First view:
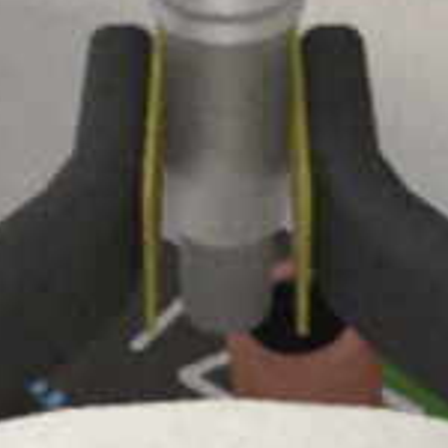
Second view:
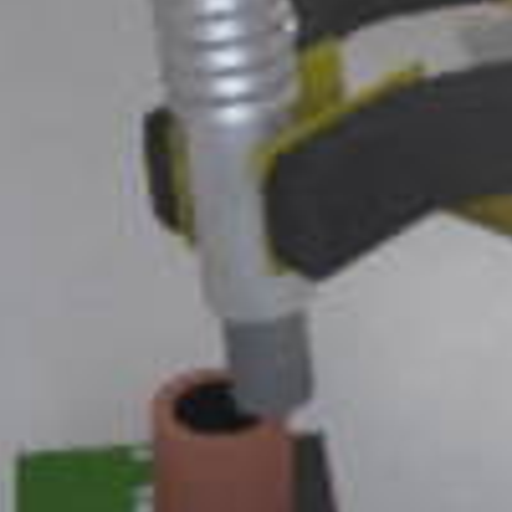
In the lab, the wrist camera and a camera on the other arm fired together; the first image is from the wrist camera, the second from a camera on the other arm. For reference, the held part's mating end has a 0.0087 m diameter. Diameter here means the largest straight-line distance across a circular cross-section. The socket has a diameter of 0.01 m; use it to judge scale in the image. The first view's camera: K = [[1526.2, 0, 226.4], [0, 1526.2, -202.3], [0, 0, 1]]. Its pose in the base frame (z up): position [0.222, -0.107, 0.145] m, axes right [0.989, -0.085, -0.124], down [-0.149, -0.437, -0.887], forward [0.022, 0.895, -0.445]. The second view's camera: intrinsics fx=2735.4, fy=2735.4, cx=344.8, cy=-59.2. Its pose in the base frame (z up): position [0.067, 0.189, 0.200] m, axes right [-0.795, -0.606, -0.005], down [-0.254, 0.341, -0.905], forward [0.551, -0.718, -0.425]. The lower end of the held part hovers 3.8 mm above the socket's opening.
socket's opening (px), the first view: [298, 314]
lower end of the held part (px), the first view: [226, 302]
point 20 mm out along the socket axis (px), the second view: [215, 245]
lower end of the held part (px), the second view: [274, 395]
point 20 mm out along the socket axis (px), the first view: [275, 155]
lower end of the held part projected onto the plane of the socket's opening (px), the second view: [274, 425]
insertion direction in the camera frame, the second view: [0.01, 0.91, 0.43]
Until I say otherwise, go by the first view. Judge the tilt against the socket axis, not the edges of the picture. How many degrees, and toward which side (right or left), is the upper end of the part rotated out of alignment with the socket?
7° to the right
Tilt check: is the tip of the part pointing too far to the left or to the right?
left
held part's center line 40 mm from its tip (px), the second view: [225, 45]
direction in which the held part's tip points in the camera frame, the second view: [0.11, 0.93, 0.36]
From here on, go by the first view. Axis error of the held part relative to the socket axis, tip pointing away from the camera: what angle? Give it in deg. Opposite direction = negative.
-1
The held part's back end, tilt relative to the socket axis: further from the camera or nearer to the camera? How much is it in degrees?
further, 1°
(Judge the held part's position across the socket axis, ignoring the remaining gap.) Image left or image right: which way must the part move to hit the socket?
Image right
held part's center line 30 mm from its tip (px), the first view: [226, 44]
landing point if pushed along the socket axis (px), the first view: [231, 331]
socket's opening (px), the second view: [220, 406]
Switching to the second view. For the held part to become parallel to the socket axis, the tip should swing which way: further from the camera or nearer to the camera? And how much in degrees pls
further, 4°
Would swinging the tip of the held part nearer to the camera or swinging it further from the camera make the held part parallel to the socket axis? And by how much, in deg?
further, 4°
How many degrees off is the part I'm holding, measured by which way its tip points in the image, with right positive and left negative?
6°
